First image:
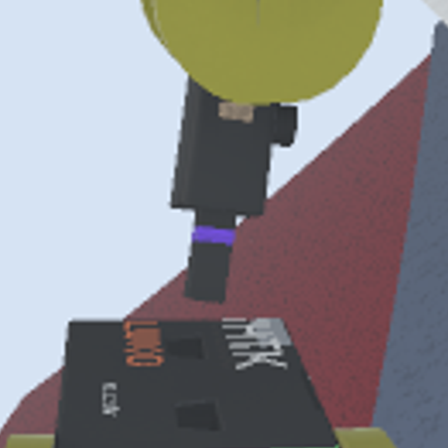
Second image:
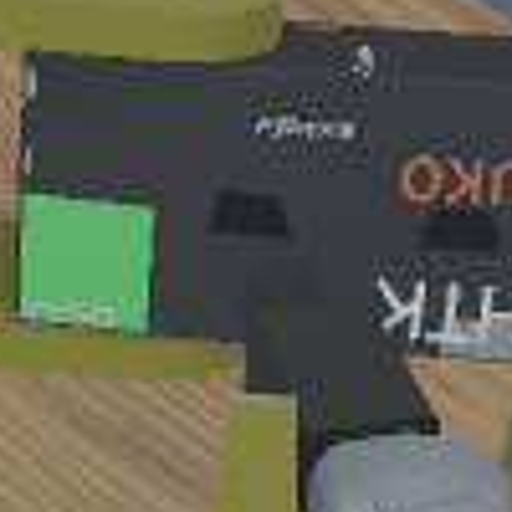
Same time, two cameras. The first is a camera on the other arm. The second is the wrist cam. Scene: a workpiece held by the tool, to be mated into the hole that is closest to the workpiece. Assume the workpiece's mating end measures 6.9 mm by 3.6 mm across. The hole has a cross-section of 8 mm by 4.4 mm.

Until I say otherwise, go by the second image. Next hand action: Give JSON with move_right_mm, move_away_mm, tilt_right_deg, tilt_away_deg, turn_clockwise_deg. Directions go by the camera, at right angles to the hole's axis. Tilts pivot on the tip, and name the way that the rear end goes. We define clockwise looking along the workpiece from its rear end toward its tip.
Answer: {"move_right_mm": -2.8, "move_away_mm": -0.3, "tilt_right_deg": -17, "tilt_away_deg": -9, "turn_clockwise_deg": 2}
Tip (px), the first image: (202, 300)
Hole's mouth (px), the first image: (197, 414)
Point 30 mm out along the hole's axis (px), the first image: (205, 147)
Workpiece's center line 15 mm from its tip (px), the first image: (221, 164)
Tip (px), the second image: (276, 279)
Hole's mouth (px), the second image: (249, 217)
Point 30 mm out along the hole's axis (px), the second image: (233, 371)
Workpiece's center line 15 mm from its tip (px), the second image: (326, 384)
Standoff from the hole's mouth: 12.4 mm
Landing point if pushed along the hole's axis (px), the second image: (279, 223)
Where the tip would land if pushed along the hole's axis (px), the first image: (199, 403)
